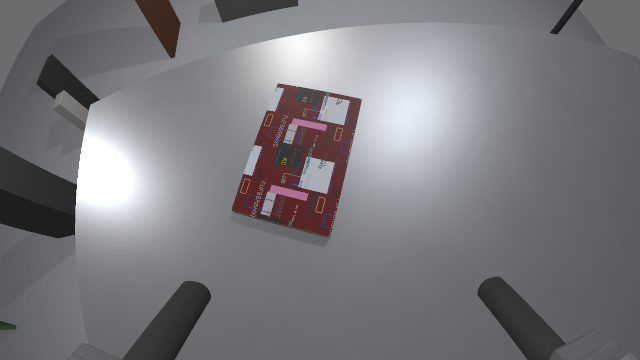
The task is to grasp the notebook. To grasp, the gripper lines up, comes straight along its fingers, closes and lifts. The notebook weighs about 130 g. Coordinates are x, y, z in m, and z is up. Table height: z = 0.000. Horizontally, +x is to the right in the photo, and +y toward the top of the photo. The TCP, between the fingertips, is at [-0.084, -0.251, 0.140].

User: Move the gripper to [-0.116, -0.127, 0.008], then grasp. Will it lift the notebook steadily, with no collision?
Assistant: Yes

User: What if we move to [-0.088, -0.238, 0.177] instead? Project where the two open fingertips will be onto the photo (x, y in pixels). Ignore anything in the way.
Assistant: [153, 254] and [525, 252]

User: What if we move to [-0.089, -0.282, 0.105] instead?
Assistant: [230, 339] and [433, 338]

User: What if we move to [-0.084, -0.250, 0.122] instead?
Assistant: [227, 285] and [456, 283]

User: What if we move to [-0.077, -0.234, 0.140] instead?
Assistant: [230, 249] and [487, 245]
